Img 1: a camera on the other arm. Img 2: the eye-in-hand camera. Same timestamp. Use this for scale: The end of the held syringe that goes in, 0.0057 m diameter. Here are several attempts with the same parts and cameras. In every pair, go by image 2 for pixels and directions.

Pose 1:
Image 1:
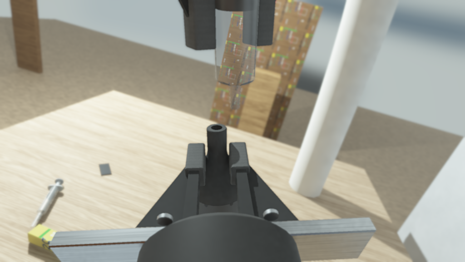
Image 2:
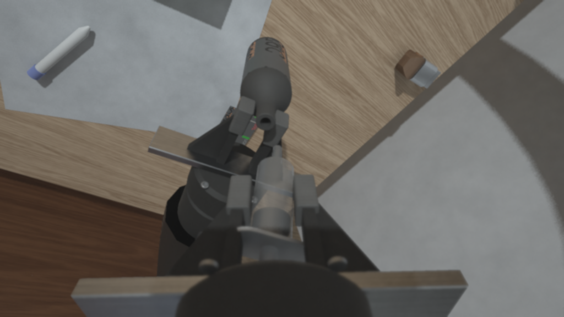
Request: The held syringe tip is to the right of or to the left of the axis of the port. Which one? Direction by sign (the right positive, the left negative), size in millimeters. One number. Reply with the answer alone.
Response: 6.4

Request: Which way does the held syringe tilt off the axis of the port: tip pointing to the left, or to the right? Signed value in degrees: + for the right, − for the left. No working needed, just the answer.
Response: 4.4

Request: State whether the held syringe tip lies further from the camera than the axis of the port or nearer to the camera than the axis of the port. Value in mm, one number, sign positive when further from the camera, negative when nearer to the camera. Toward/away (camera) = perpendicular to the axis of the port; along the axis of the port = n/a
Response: 8.3

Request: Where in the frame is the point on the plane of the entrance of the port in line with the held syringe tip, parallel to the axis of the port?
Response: (277, 135)

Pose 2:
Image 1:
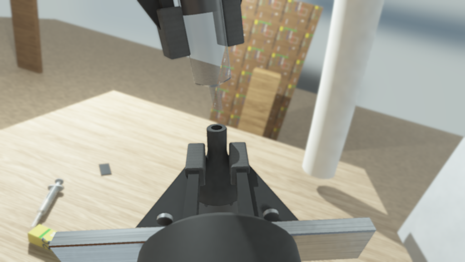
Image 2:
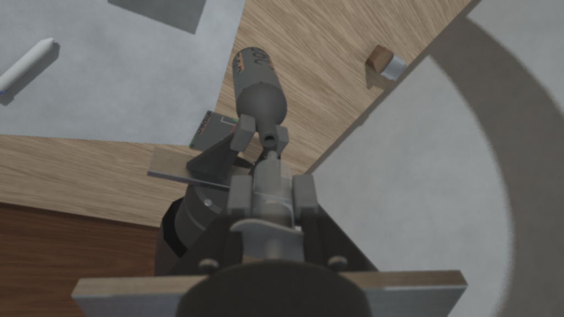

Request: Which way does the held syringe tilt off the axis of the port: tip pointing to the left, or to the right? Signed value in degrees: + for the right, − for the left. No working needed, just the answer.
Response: 7.2

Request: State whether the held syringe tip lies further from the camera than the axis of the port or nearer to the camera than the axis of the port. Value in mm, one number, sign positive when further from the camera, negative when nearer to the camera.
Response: 1.8

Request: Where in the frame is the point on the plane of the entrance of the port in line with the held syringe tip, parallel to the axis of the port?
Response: (269, 142)

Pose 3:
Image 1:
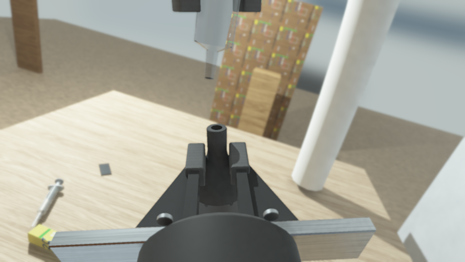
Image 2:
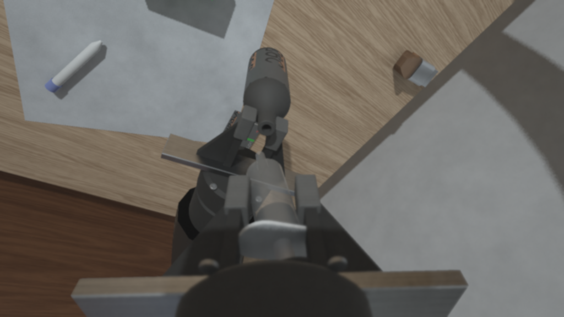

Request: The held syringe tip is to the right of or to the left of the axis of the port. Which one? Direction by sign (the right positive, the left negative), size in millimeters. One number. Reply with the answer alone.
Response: -3.4

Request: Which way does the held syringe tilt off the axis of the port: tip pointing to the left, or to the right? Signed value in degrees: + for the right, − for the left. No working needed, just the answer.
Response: -9.9

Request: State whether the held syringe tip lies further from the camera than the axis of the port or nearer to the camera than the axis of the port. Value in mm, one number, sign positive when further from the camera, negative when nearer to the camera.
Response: 0.2

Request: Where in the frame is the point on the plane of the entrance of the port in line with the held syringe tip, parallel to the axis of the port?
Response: (260, 128)

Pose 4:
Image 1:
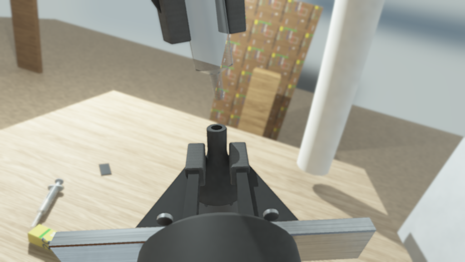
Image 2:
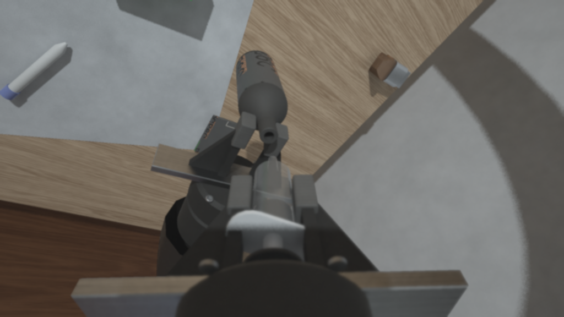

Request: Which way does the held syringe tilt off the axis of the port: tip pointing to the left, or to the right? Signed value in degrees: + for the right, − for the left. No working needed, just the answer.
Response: 5.5

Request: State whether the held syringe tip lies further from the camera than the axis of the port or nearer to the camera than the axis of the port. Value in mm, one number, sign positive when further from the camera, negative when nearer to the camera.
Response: 4.1

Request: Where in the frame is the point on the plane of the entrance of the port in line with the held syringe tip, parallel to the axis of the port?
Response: (269, 142)

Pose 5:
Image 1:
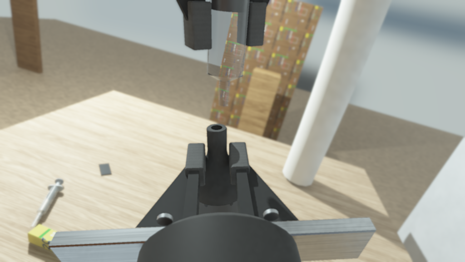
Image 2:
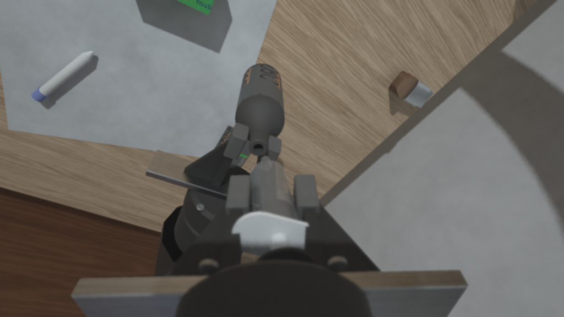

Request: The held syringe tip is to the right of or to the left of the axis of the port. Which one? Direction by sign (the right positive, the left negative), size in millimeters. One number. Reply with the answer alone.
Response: 4.1

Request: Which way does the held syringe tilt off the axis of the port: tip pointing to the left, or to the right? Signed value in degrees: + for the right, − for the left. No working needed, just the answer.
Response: -5.6

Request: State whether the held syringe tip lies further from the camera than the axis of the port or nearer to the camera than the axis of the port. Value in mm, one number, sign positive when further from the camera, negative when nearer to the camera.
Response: -0.4

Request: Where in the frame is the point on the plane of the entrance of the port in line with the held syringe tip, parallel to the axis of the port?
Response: (265, 148)
